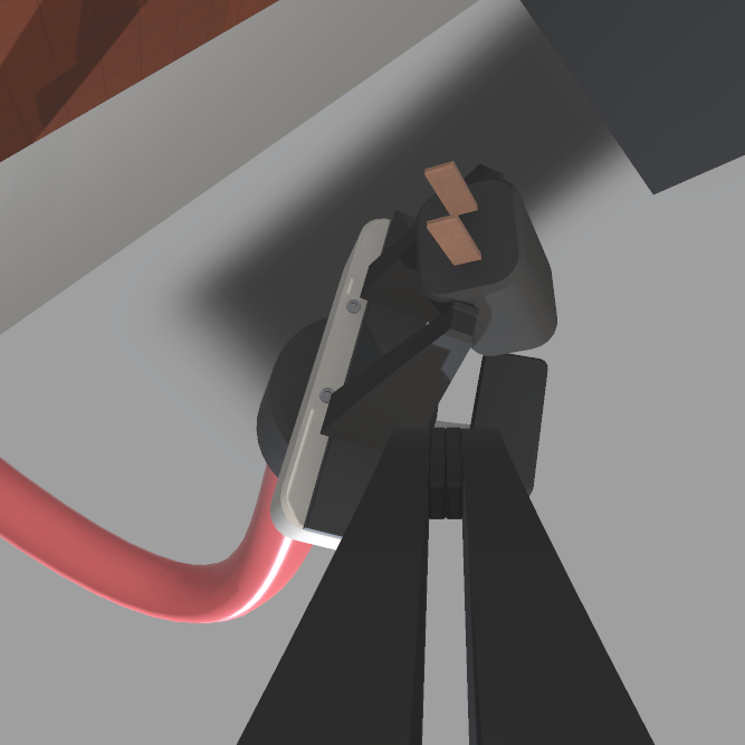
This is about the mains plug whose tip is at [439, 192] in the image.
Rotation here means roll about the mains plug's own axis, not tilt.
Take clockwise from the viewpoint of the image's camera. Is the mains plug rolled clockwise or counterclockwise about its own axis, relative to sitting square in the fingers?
Counterclockwise
